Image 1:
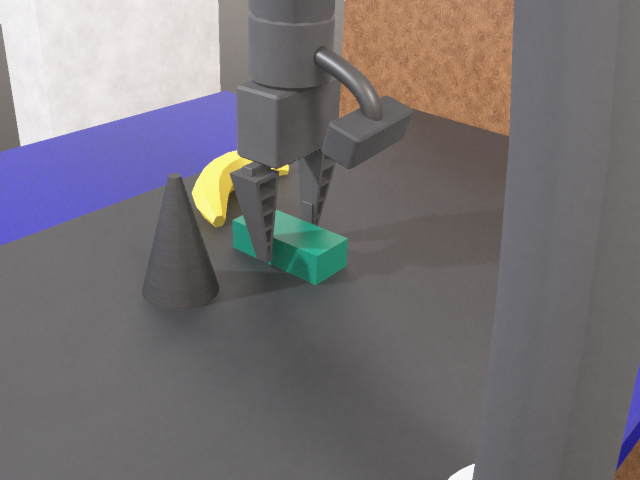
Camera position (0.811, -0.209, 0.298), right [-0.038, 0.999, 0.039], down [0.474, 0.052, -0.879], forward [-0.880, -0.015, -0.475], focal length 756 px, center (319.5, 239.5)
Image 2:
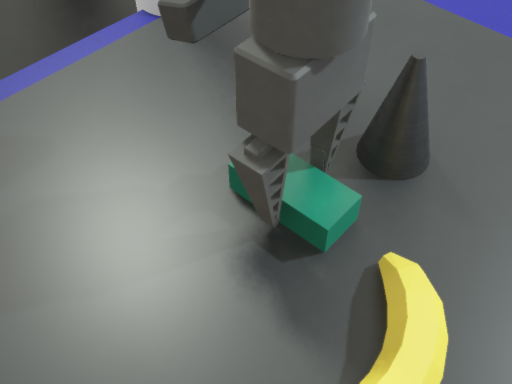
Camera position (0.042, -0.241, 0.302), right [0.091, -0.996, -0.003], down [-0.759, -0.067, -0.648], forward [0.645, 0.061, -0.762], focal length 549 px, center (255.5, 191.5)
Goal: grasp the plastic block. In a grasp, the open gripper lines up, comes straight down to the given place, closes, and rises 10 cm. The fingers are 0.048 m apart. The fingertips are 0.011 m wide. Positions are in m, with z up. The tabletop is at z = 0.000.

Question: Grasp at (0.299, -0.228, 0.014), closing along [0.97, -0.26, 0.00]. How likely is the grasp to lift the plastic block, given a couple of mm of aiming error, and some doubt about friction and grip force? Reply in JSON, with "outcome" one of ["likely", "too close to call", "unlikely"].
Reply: {"outcome": "too close to call"}
